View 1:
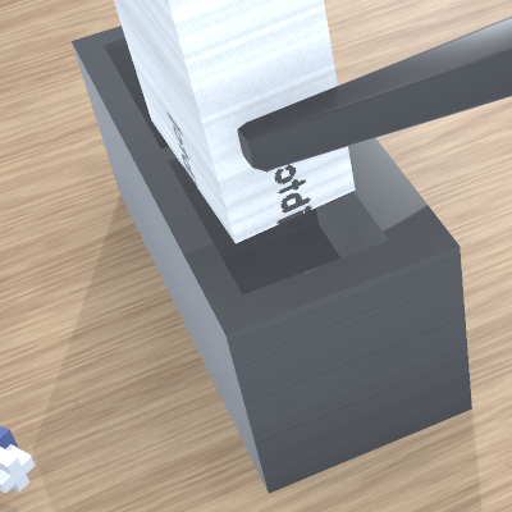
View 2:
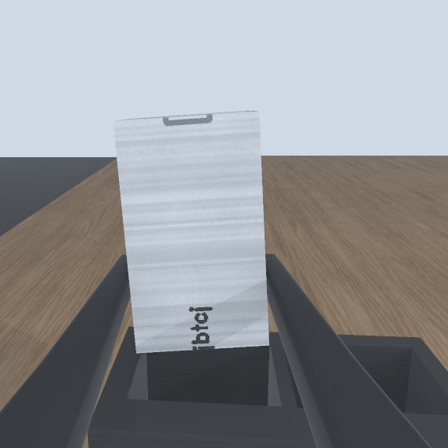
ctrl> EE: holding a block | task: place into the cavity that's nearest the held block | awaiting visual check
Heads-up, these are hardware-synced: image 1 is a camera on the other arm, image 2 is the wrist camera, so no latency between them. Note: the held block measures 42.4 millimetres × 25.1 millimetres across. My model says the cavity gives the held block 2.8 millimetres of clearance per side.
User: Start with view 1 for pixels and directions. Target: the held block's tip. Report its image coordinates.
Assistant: [249, 153]

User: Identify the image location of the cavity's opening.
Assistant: [273, 198]

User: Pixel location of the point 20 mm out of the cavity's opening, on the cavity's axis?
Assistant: [256, 119]

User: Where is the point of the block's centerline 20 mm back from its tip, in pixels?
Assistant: [229, 72]

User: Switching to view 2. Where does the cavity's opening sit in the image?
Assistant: [205, 367]

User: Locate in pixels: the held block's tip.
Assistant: [202, 327]

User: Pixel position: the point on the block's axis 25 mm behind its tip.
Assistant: [197, 259]

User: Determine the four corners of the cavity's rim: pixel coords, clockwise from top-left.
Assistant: [146, 337], [269, 342], [281, 406], [126, 398]

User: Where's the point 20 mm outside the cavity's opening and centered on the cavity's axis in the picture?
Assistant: [205, 315]

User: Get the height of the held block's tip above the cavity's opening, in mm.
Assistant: 13.6

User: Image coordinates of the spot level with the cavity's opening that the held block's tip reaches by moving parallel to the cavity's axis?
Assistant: [202, 361]

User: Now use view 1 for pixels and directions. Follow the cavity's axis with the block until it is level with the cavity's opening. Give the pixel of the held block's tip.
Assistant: [261, 207]

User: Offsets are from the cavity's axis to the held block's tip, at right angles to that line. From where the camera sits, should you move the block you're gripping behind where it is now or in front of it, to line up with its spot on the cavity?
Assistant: Behind

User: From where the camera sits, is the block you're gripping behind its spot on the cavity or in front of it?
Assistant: In front

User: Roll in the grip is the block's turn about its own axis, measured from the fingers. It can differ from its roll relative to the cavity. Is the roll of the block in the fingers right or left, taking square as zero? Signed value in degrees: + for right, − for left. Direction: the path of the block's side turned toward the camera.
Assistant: 0

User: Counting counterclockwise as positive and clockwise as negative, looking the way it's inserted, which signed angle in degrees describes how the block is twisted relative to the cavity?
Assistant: 4°

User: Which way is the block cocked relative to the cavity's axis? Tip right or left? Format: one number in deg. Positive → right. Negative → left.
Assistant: +1

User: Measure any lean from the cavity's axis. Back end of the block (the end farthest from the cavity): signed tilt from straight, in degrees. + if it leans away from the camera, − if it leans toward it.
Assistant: -4°

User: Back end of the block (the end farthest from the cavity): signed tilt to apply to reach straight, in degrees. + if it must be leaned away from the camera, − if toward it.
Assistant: 4°
